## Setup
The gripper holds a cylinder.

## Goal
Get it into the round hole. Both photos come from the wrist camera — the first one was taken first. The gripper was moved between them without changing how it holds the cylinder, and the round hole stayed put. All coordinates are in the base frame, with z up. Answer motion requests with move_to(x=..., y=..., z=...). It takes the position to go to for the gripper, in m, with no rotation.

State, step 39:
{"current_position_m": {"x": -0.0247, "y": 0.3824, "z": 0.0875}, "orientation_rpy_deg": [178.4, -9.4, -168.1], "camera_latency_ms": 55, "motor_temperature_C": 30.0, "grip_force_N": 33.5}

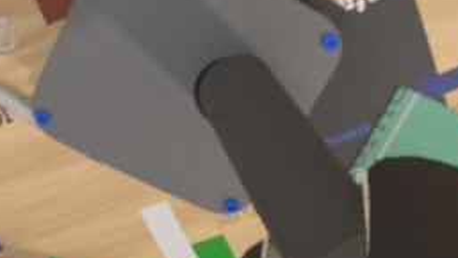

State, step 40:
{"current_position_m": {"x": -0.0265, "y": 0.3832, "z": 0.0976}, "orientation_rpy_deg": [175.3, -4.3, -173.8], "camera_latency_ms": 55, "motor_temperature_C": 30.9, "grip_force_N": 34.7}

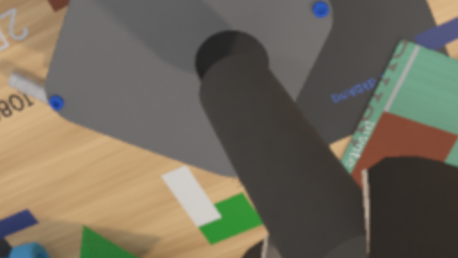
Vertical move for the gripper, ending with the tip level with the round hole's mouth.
move_to(x=-0.0265, y=0.3832, z=0.0827)
